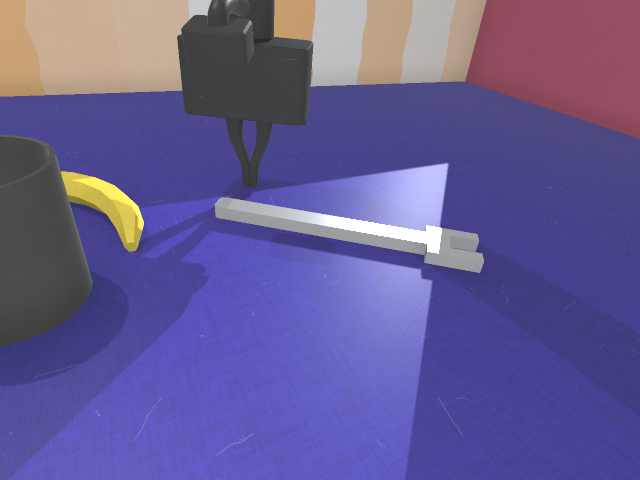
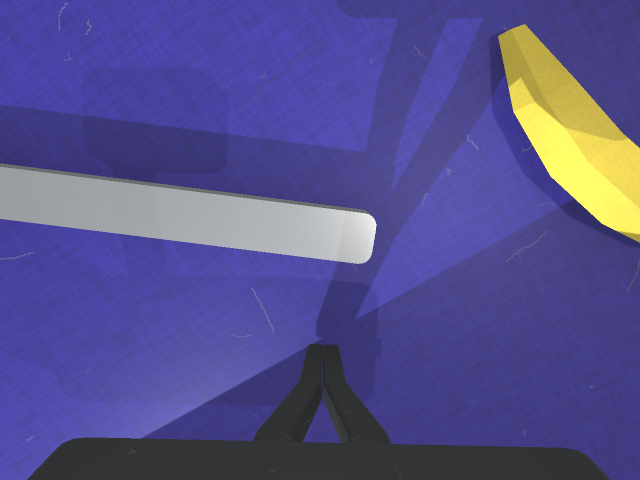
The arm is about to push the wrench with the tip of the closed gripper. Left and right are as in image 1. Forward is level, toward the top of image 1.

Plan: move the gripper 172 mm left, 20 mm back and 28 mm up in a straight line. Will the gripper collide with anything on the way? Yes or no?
No
